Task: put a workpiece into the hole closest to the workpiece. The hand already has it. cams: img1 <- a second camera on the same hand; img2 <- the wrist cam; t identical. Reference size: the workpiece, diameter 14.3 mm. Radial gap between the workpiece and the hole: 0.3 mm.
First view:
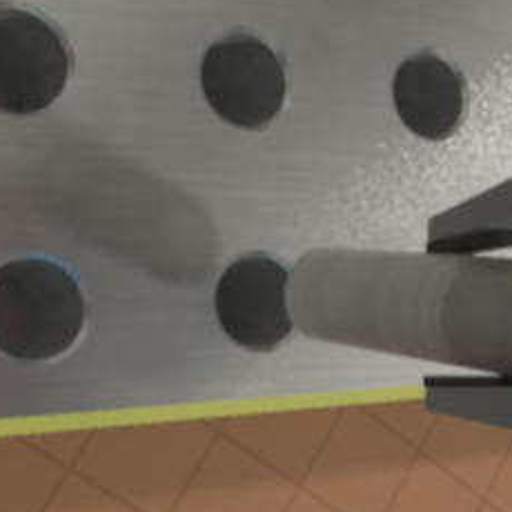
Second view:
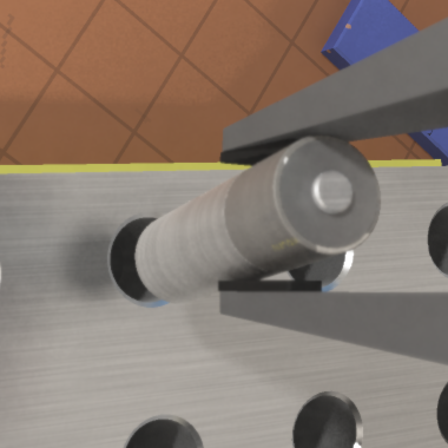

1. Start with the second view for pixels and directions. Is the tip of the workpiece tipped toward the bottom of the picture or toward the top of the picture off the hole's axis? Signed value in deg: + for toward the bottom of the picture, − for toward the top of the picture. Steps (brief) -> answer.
Tip at (176, 259)
50 mm back along its center line: (329, 193)
If it were straight, that would be at (373, 250)
The difference has a component of 58.5 px toward the top of the picture
At about 8.49 px/mm, that's 58.5 / 8.49 = 6.9 mm
Its back end leans asin(6.9 / 50) = 8° that way, so its tip points toward the bottom of the picture
Answer: +8

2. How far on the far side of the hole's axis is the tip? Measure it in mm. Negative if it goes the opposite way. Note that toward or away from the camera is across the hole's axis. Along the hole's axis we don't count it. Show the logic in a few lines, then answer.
The second view: tip at (176, 259), hole at (151, 259)
The first view: tip at (323, 293), hole at (260, 301)
Let g be the gap along the axis, d the offset away from the second view's camera, and s the offset downward in the second view
s ≈ 0.2 mm
In the second view it looks 4.1 mm out along the axis: 0.45 g + 0.89 d = 4.1
In the first view it looks 9.5 mm out along the axis: 0.43 g - 0.9 d + 0.1 s = 9.5
Solving: g = 15.4 mm, d = -3.2 mm
Answer: -3.2

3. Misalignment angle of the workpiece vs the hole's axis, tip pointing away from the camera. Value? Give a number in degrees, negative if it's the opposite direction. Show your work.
Tip at (176, 259)
50 mm back along its center line: (329, 193)
If it were straight, that would be at (373, 250)
The difference has a component of 37.3 px nearer to the camera
At about 6.82 px/mm, that's 37.3 / 6.82 = 5.5 mm
Its back end leans asin(5.5 / 50) = 6° that way, so its tip points further from the camera
Answer: +6

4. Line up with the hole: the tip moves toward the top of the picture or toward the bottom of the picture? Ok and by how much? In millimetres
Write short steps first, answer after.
Tip at (176, 259), hole at (151, 259)
Gap along the axis ≈ 15.5 mm
Pushed straight in, it lands at (134, 261)
Its miss has a component of 1.1 px toward the bottom of the picture
Scale that way ≈ 5.78 px/mm
Offset = 1.1 / 5.78 = 0.2 mm
Answer: 0.2 mm up
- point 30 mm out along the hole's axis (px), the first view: (353, 288)
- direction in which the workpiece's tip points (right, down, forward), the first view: [-0.62, -0.13, 0.77]
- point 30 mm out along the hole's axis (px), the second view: (241, 255)
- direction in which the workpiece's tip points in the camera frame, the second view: [-0.37, 0.13, 0.92]
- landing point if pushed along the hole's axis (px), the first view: (278, 299)
